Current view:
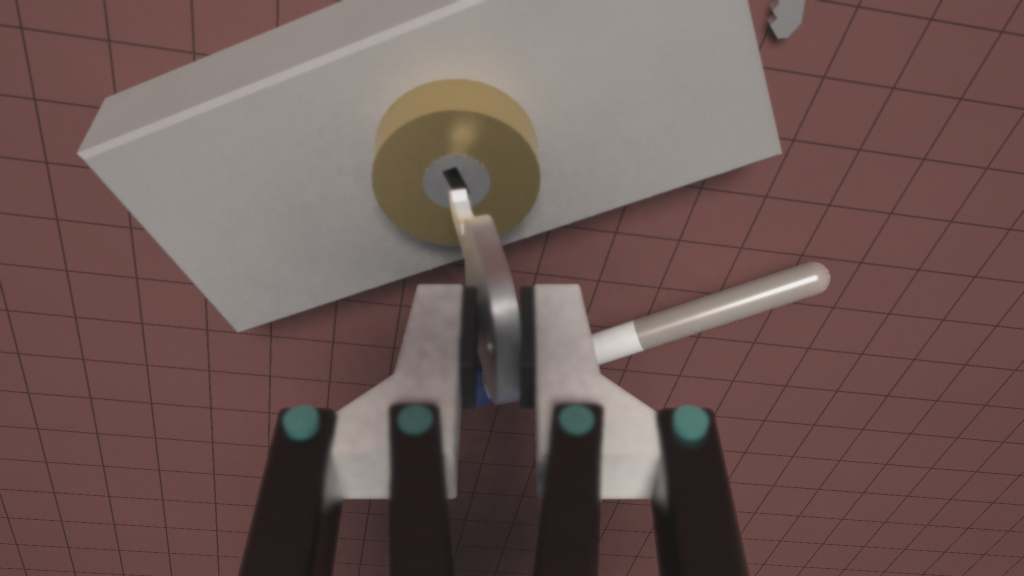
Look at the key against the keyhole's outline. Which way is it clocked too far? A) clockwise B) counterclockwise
A

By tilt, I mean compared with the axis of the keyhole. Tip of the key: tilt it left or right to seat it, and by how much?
Right by 10°

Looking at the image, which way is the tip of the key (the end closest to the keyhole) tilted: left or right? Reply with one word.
left

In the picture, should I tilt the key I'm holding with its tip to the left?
No
